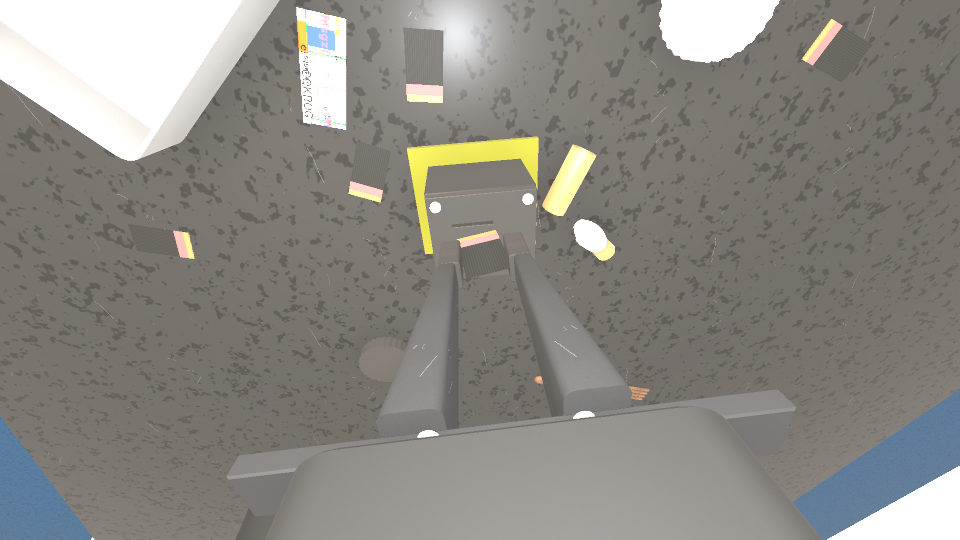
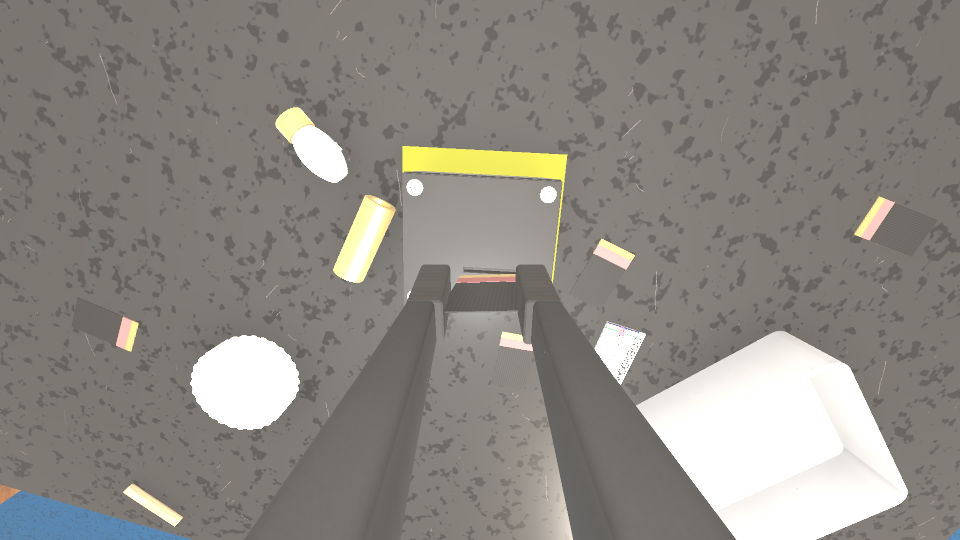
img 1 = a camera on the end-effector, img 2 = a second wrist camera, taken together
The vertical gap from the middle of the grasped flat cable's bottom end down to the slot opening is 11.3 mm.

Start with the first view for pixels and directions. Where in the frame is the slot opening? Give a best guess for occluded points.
x=472, y=224
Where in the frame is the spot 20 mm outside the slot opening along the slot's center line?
x=474, y=240
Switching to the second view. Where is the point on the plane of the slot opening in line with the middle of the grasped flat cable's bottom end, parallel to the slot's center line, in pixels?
x=489, y=267
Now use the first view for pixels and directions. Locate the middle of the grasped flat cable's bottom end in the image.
x=476, y=235
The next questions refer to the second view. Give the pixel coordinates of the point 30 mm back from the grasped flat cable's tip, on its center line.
x=481, y=300
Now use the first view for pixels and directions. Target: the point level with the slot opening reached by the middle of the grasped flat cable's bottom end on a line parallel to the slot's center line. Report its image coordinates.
x=475, y=226
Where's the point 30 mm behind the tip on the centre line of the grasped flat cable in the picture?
x=485, y=262
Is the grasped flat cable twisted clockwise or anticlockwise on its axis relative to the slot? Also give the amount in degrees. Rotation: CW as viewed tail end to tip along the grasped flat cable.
anticlockwise, 6°
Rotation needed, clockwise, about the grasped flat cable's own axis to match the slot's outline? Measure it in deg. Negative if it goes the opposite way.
6
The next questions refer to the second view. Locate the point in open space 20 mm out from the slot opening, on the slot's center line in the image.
x=493, y=285
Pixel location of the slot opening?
x=492, y=271
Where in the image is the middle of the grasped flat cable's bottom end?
x=489, y=275
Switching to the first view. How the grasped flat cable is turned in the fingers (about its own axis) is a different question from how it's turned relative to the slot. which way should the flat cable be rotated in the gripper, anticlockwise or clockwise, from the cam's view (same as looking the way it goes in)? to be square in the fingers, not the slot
clockwise
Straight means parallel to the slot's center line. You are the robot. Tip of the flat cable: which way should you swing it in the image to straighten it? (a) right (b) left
a
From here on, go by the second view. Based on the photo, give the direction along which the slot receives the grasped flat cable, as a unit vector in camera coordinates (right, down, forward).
[0.02, -0.27, 0.96]
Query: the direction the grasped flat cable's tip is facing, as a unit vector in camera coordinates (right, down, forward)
[0.11, -0.26, 0.96]
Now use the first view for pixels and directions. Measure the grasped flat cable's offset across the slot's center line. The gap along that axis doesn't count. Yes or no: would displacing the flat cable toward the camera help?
Yes
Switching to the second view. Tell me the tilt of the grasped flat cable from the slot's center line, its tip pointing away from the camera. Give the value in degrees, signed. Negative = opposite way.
1
